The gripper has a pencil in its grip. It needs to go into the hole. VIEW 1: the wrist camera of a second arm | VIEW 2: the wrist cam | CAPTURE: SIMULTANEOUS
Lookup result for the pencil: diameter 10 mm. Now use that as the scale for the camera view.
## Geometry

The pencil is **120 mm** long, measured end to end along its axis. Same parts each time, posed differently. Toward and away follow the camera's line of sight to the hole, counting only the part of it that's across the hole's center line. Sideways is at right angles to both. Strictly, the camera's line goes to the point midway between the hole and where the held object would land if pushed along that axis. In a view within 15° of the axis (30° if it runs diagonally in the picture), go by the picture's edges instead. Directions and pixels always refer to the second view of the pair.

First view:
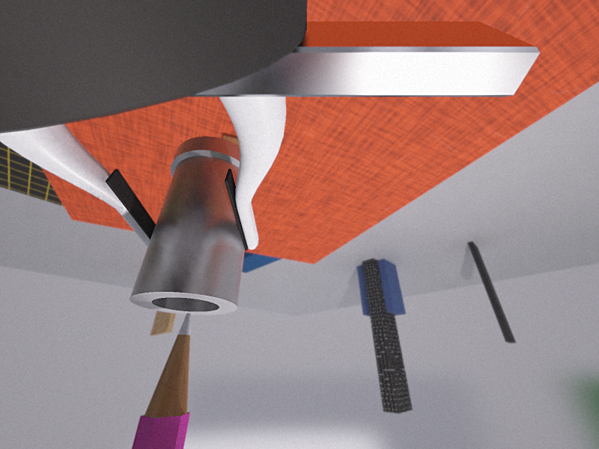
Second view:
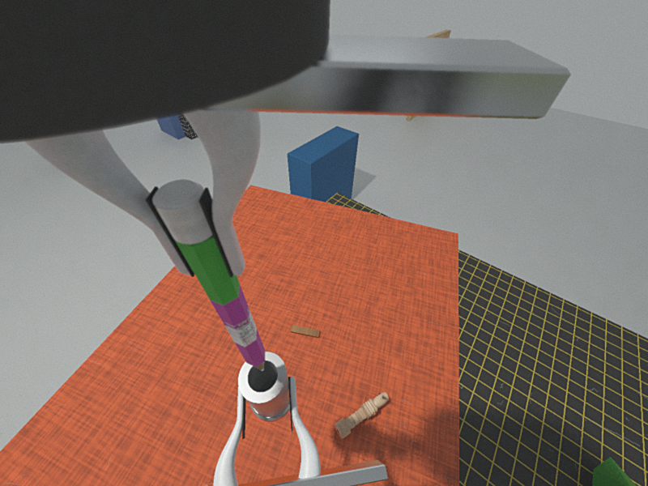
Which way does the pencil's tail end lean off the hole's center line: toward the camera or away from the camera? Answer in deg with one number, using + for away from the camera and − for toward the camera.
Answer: 0
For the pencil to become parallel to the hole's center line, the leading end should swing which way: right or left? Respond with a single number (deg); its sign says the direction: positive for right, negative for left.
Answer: 0
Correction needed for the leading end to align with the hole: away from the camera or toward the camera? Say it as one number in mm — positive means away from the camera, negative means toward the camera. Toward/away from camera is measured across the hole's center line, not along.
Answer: -2.2
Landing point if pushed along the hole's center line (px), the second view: (262, 370)
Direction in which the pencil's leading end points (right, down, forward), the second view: [-0.03, 0.67, 0.74]

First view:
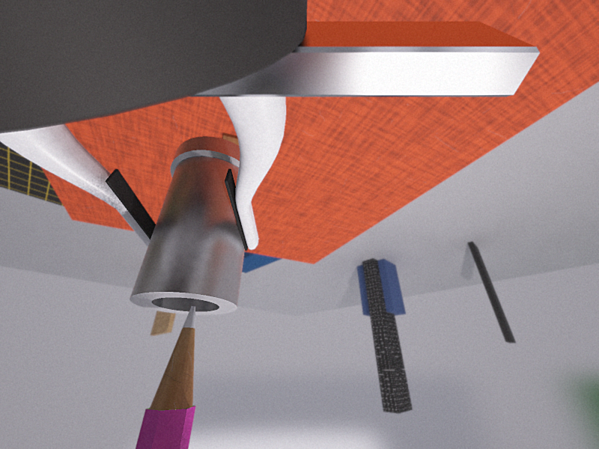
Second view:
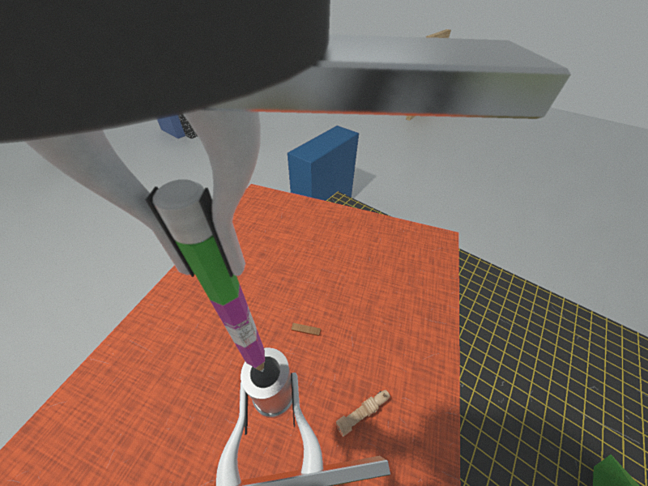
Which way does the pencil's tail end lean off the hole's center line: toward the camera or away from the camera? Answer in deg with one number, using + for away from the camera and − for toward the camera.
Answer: 0
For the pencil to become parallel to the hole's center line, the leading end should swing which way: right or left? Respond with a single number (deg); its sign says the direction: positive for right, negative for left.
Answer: 0
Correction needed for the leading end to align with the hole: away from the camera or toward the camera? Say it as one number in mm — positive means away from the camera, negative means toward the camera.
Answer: -1.2
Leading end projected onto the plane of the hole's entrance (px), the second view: (262, 370)
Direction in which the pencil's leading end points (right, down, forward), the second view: [-0.03, 0.67, 0.74]

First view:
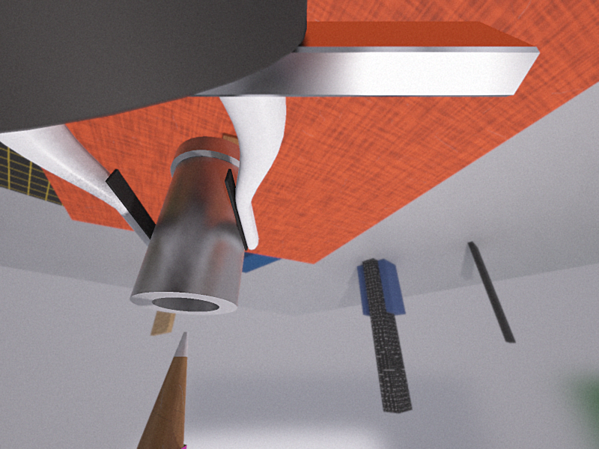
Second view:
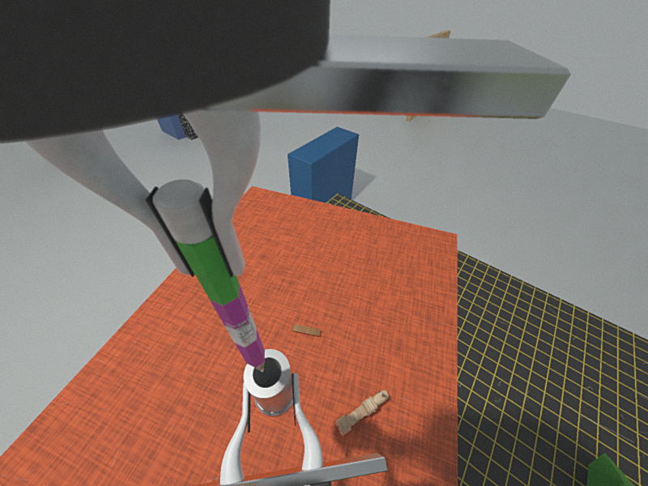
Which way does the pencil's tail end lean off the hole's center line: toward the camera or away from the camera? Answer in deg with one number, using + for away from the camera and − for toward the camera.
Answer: 0
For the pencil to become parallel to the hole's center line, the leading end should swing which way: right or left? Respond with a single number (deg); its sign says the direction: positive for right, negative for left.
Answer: 0
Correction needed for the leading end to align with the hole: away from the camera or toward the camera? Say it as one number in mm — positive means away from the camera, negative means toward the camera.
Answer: +0.2
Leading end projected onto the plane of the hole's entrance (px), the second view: (264, 374)
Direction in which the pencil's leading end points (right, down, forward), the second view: [-0.03, 0.67, 0.74]

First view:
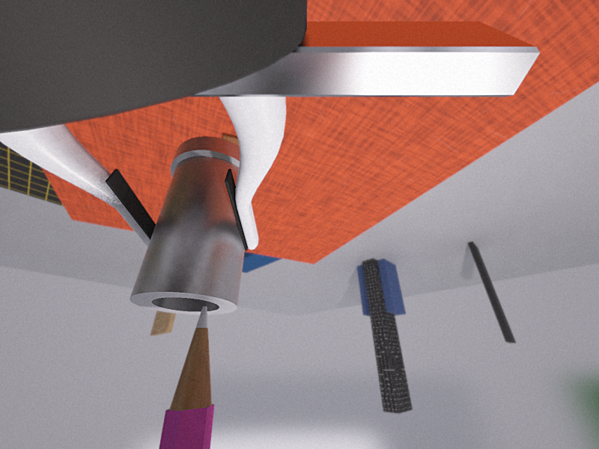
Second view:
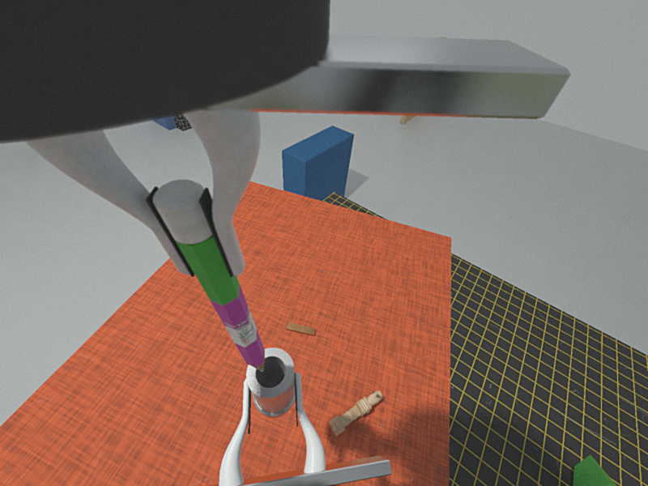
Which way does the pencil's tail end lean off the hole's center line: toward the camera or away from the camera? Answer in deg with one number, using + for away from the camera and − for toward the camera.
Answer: +1
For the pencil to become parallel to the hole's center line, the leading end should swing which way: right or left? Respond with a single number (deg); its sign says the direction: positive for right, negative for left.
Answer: -3
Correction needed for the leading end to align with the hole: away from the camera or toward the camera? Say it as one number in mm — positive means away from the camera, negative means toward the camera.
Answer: -1.9
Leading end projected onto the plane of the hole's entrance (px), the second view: (262, 370)
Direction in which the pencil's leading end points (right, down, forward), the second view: [-0.03, 0.67, 0.74]

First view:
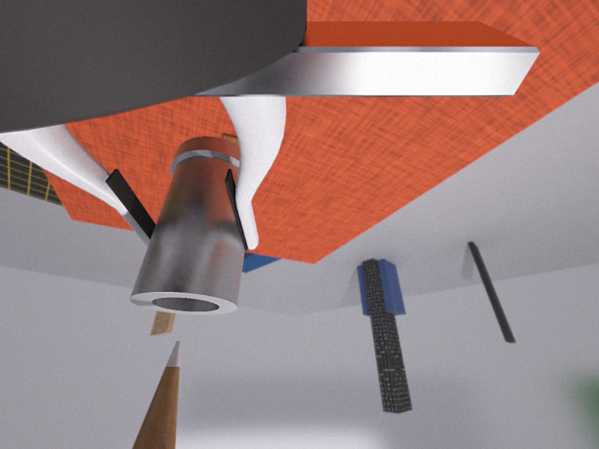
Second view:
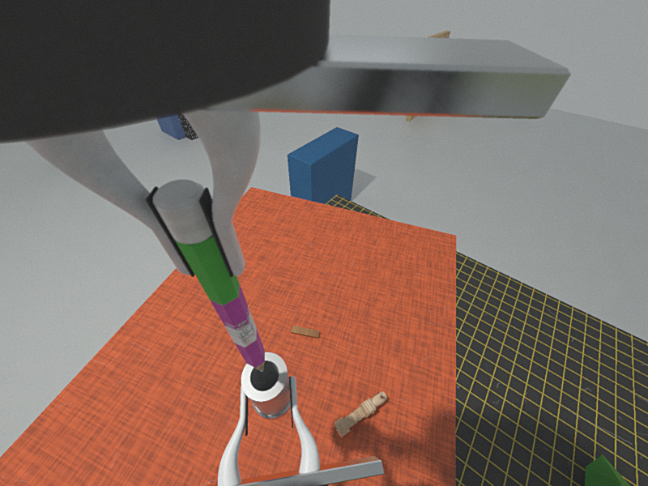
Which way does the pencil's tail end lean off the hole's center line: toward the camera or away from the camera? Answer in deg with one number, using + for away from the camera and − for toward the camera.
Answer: 0
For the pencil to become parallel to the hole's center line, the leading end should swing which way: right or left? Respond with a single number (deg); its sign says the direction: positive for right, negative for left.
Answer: 0
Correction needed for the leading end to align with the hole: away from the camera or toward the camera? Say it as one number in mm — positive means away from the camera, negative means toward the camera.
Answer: 0.0
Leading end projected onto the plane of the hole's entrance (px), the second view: (264, 375)
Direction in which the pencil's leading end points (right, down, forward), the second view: [-0.03, 0.67, 0.74]
